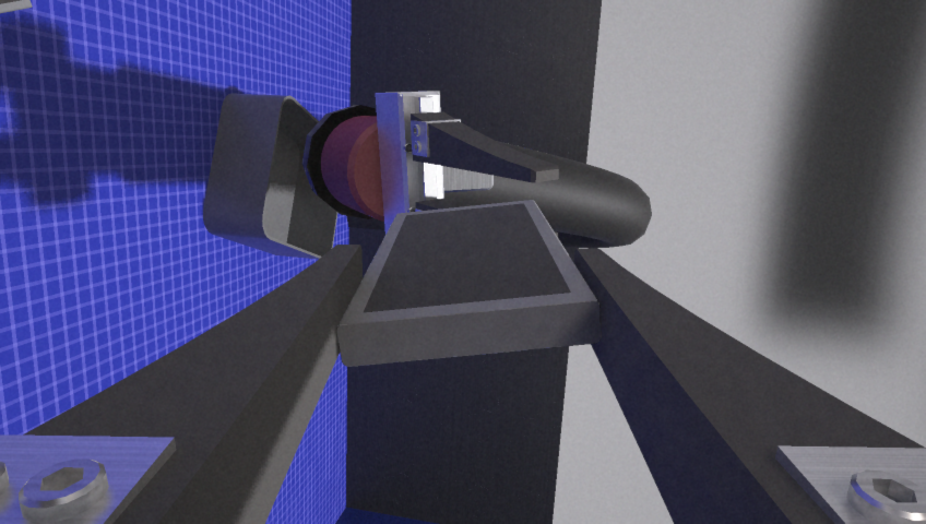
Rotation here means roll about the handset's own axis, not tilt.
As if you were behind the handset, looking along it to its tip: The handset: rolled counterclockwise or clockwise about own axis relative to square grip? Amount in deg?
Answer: counterclockwise, 7 deg
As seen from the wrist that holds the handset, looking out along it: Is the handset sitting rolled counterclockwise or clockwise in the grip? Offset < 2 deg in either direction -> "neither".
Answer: counterclockwise
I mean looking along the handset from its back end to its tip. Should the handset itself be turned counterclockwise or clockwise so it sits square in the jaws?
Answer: clockwise
